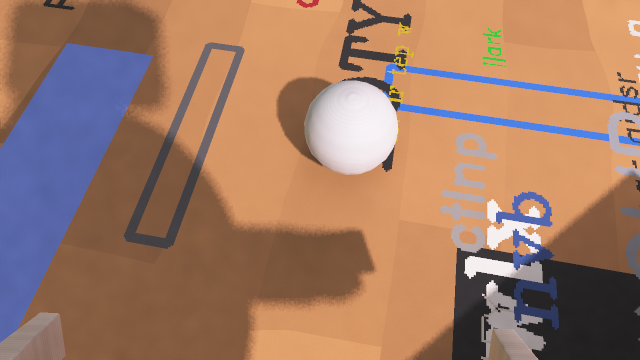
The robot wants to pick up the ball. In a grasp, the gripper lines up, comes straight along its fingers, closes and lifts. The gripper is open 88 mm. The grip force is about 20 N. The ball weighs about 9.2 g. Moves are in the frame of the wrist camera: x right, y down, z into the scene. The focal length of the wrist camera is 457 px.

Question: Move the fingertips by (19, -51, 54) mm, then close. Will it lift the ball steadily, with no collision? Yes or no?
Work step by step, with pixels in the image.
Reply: Open fingertips: (215, 123) and (488, 130)
Their height above the table: 19 mm
Way in: clear.
The fingers overlap it by 12 mm from their tips.
Width at the pads: 29 mm
Once gripped, the pads press on it about 15° from head-on.
Weight: about 9.2 g
Center of mass: (350, 128)
The pads can hold that.
Answer: Yes
